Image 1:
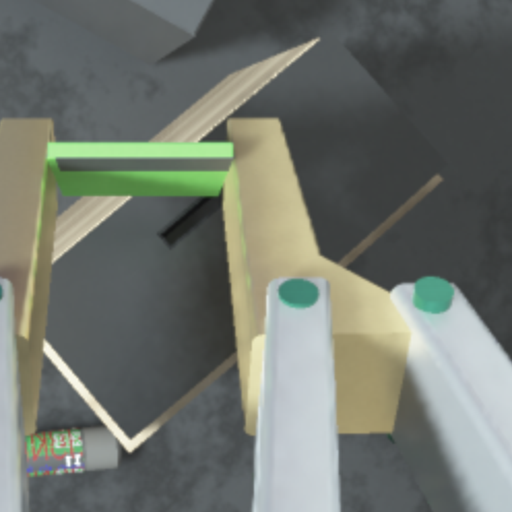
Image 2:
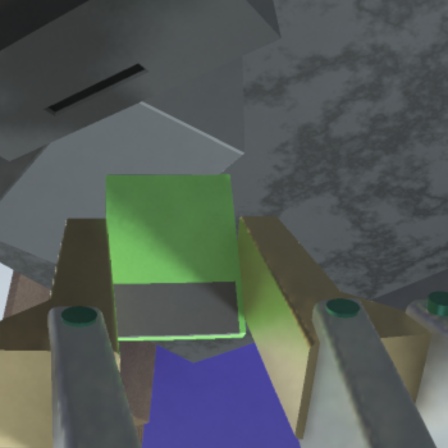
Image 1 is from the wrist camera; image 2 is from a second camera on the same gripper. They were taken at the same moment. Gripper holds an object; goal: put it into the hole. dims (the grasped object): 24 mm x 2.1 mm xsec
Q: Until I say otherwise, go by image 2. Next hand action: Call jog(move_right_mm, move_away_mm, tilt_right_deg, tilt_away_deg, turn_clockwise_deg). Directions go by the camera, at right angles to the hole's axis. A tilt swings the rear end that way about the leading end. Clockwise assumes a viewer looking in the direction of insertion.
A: jog(-13.9, 1.5, 0, 0, -40)
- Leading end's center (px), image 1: (140, 189)
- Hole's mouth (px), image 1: (219, 194)
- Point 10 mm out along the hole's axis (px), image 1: (223, 185)
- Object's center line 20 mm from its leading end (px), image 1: (140, 166)
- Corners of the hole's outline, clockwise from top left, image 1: (160, 233), (267, 143), (277, 155), (170, 245)
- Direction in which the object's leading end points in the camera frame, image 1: [0.00, 0.17, 0.98]
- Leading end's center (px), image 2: (167, 176)
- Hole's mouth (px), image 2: (94, 91)
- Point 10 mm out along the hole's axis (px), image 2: (95, 131)
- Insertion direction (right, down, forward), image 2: [0.00, -0.84, 0.54]
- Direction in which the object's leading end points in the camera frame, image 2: [0.00, -0.84, 0.54]
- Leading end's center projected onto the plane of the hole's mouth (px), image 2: (160, 83)
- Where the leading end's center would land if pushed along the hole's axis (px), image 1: (140, 209)
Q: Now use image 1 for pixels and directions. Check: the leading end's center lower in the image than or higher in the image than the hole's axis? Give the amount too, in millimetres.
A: Lower, 2.6 mm
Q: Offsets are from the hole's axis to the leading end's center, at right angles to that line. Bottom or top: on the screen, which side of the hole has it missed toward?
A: bottom
